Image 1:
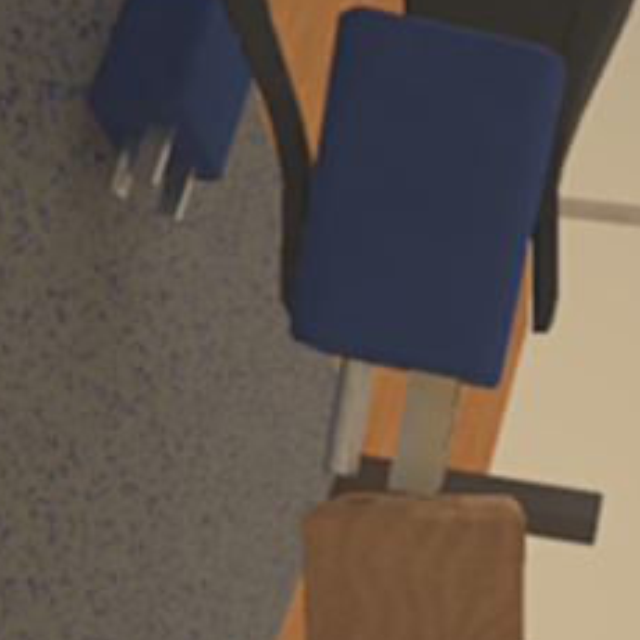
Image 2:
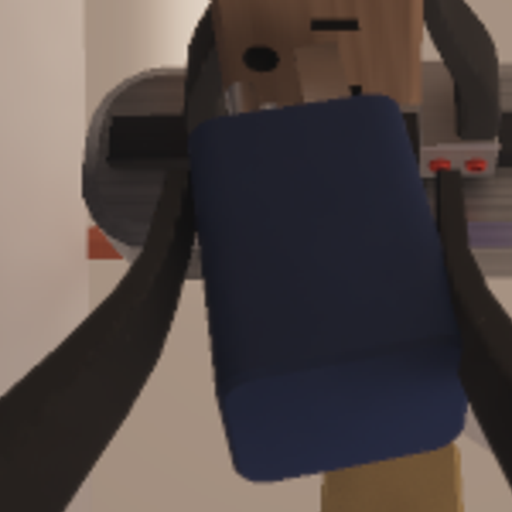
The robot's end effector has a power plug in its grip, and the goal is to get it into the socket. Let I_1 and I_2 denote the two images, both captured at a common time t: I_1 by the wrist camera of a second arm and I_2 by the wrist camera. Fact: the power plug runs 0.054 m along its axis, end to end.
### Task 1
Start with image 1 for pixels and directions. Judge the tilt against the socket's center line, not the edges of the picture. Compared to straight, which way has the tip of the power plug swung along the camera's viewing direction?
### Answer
Away from the camera
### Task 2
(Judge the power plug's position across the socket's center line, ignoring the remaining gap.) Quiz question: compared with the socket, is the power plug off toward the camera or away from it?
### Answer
Toward it
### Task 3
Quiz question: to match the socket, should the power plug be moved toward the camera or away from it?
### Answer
Away from it
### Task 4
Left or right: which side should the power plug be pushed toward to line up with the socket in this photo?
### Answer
right
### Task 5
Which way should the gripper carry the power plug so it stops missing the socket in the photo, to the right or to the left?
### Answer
It should carry it to the right.
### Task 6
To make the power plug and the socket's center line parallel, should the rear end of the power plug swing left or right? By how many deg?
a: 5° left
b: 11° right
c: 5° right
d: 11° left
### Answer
d
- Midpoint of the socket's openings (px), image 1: [401, 501]
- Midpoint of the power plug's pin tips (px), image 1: [379, 483]
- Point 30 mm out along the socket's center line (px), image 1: [398, 282]
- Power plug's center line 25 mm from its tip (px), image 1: [413, 300]
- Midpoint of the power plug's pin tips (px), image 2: [282, 84]
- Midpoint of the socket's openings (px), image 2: [301, 58]
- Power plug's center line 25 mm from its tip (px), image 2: [309, 217]
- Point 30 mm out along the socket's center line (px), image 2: [288, 219]
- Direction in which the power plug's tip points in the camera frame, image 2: [-0.20, -0.72, 0.66]
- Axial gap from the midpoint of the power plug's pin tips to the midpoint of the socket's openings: 2.6 mm
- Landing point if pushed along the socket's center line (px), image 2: [283, 72]
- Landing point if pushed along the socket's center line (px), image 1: [379, 502]
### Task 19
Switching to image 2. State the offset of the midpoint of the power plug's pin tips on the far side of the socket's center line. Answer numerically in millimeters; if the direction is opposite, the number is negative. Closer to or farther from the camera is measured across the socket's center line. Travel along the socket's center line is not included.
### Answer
3.0
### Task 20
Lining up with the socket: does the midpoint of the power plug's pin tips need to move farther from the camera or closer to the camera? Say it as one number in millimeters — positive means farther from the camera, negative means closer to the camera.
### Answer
-3.0
